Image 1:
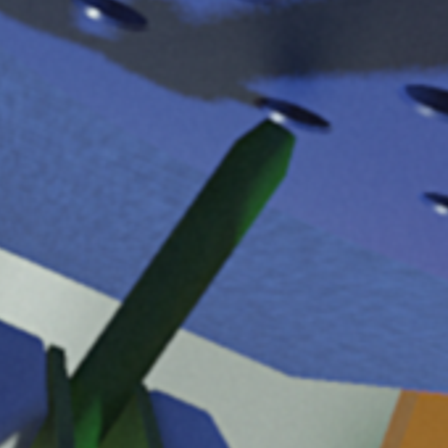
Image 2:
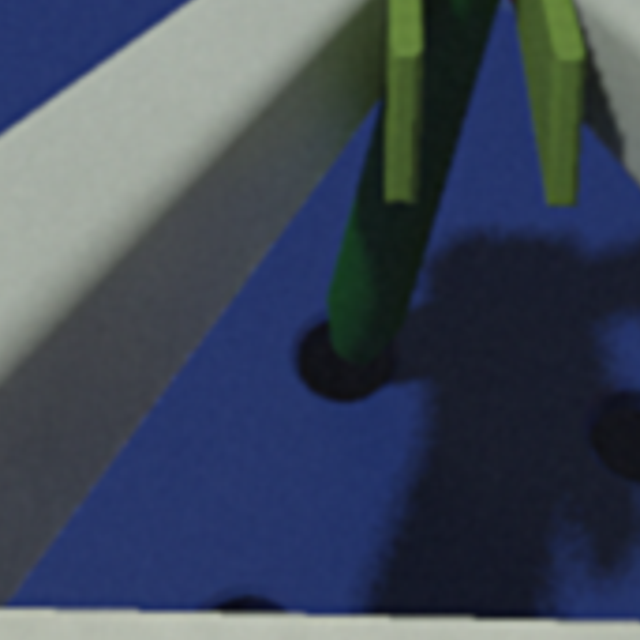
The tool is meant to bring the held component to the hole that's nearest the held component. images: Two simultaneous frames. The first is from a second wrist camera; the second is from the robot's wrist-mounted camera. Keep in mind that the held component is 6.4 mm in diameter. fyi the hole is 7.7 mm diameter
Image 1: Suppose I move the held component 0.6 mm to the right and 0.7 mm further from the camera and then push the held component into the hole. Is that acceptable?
No. Tilt the held component's tail end 13 deg to the right and 4 deg nearer to the camera, pivoting on its leading end. Then make that move, and guide it straight in.

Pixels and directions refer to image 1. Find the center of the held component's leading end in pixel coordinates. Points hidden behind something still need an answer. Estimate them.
(281, 128)

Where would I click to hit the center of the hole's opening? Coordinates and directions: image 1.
(293, 115)

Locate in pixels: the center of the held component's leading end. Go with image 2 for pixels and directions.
(356, 343)

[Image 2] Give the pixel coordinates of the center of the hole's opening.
(345, 353)

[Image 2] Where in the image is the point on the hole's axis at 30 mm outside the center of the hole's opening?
(352, 66)

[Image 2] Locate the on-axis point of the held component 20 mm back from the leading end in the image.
(415, 137)

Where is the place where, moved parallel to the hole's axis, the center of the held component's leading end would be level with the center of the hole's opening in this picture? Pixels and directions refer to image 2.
(355, 359)

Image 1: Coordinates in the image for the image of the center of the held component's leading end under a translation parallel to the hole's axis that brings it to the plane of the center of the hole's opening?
(287, 111)

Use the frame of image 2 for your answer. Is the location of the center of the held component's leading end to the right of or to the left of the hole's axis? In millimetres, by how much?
0.8 mm right

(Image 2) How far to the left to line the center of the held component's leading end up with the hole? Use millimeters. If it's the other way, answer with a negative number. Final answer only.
+0.8
